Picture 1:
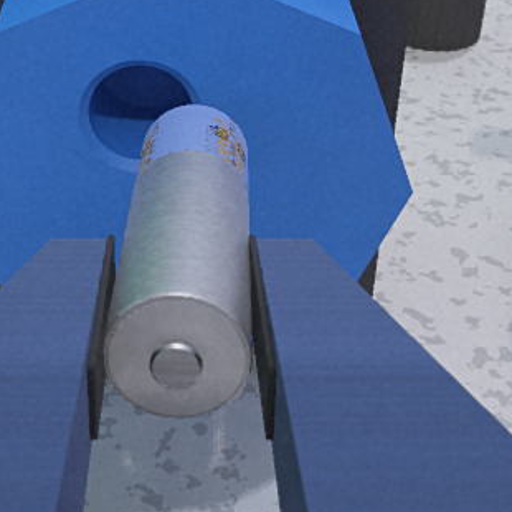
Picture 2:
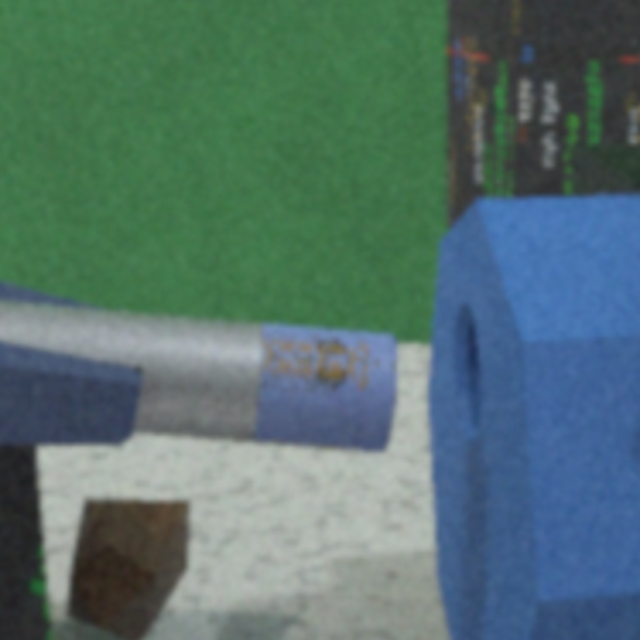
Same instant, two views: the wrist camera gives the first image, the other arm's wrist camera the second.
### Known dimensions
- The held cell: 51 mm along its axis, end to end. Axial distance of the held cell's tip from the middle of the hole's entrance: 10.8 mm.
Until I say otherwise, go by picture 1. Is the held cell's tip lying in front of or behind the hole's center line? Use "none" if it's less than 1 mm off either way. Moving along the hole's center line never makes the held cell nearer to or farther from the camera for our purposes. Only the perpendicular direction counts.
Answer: none
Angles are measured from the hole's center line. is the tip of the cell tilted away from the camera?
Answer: yes
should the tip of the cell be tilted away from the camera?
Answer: no
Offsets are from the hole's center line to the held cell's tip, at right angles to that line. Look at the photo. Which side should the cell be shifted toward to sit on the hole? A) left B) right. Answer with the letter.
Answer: A
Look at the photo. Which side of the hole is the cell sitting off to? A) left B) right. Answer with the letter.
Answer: B
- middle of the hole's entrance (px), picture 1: (140, 118)
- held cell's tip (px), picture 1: (194, 154)
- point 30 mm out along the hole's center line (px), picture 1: (132, 233)
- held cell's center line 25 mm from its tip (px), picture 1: (187, 238)
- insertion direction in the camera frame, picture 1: [0.00, -0.59, 0.81]
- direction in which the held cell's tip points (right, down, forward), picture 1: [0.05, -0.49, 0.87]
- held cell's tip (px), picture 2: (390, 394)
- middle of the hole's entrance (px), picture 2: (466, 373)
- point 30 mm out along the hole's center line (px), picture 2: (226, 383)
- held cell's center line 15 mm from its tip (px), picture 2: (264, 384)
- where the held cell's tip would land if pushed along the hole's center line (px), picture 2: (478, 390)
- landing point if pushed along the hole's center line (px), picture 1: (194, 117)
